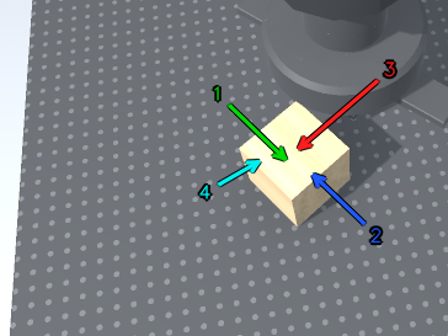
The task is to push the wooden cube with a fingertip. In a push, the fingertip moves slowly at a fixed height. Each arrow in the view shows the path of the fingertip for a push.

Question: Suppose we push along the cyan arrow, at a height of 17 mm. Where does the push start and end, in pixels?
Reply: From (219, 184) to (258, 161)

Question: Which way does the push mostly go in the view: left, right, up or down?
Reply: right

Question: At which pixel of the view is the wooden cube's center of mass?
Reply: (297, 164)

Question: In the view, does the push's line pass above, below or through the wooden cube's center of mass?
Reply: Above it

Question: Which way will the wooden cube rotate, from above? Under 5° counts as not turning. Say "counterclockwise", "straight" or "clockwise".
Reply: clockwise
